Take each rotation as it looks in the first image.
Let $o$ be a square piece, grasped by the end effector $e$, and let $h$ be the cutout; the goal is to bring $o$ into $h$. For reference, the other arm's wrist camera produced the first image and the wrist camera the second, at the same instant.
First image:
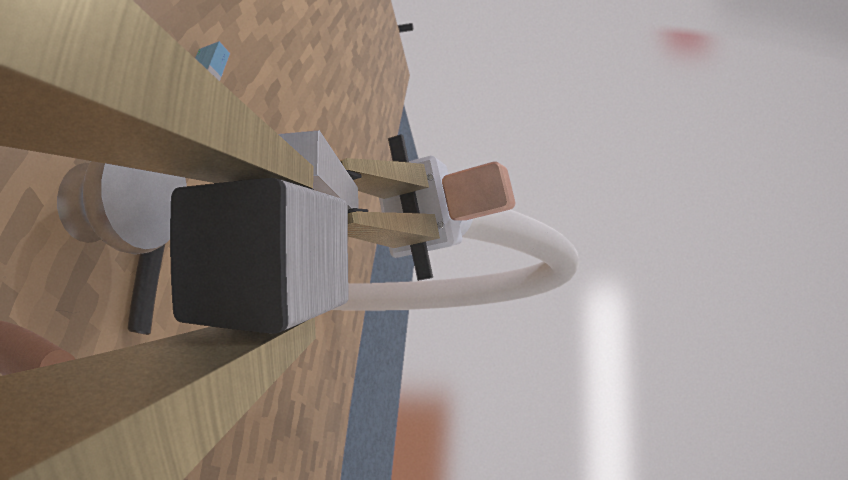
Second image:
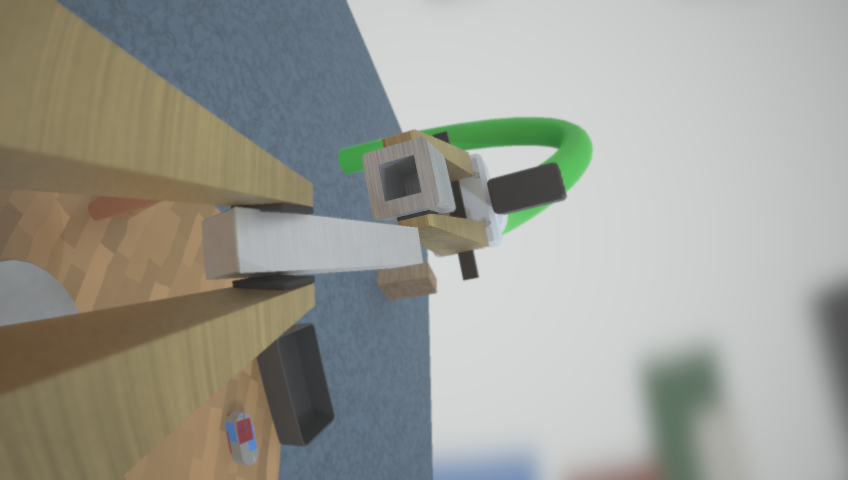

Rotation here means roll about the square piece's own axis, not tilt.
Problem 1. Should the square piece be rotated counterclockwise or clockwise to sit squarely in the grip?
Counterclockwise

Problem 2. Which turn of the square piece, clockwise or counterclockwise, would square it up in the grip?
Counterclockwise
